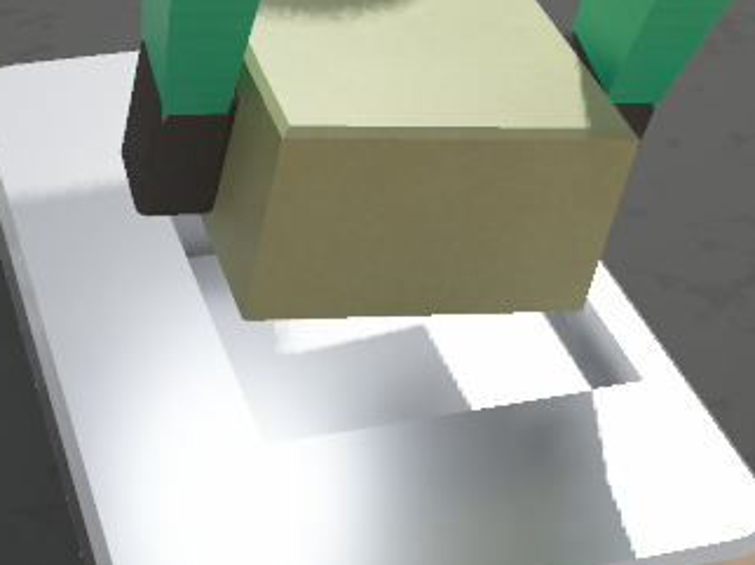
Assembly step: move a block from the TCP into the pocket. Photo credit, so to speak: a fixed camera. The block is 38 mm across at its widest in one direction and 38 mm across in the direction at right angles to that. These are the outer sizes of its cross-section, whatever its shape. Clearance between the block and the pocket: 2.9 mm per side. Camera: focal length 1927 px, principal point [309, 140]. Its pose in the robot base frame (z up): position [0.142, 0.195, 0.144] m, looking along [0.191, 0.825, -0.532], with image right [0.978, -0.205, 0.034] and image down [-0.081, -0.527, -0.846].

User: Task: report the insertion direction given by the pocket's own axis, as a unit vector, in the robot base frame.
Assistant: [0.00, 0.00, -1.00]
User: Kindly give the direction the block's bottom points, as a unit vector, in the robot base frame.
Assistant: [-0.15, 0.03, -0.99]
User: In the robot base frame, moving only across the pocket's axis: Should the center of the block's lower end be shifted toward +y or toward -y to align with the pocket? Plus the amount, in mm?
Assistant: 3.8 mm +y
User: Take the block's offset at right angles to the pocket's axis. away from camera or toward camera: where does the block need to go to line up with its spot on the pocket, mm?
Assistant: away from camera, 5.2 mm
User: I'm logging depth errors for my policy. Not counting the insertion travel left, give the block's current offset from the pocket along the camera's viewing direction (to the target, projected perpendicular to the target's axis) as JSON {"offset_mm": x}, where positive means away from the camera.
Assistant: {"offset_mm": -5.2}
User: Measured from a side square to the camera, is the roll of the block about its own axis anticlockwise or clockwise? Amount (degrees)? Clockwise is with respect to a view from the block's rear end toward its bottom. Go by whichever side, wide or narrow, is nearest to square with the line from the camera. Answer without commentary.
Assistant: 26 degrees anticlockwise
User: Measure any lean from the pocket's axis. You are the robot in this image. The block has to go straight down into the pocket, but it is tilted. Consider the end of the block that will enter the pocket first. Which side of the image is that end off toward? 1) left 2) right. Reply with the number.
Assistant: 1
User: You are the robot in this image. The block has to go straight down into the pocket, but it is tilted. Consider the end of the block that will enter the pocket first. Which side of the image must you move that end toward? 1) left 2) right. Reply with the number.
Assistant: 2
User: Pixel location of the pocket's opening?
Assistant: [394, 294]
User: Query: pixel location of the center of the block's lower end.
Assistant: [361, 214]
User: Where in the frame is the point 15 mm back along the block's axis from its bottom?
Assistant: [389, 100]
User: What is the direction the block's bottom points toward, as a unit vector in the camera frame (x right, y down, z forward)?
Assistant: [-0.19, 0.83, 0.52]
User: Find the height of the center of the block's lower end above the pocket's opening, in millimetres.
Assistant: 14.5
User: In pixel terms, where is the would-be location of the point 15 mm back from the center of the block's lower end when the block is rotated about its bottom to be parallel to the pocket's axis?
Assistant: [367, 98]
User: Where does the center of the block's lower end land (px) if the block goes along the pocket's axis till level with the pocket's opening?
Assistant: [355, 318]
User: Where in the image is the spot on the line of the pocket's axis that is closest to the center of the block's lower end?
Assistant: [401, 191]
